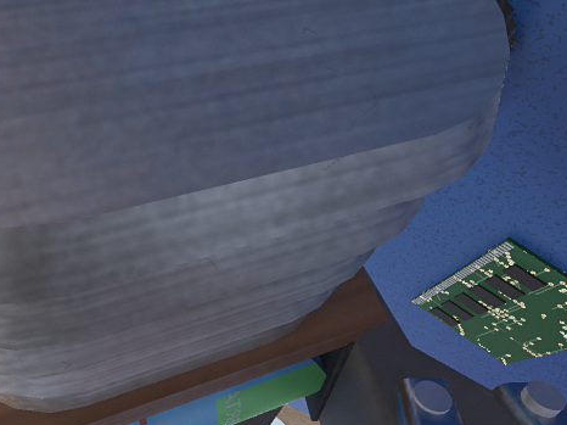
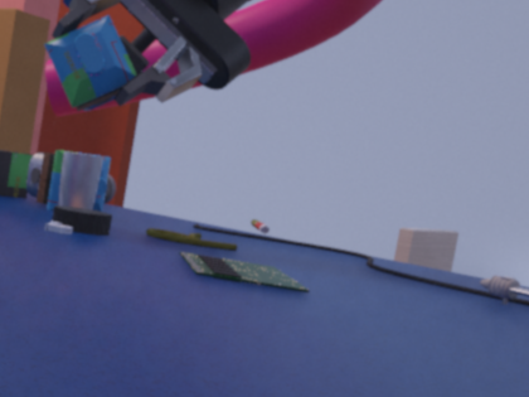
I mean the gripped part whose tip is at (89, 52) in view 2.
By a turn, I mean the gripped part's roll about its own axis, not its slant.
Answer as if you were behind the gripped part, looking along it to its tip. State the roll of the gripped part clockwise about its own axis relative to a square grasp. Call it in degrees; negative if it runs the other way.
-19
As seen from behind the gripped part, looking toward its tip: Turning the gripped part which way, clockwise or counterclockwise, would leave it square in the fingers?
Clockwise
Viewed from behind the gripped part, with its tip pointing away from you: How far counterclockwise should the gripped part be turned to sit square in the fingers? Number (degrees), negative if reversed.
-19
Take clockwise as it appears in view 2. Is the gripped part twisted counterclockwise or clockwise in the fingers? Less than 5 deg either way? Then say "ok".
Clockwise
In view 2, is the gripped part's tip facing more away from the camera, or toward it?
Toward
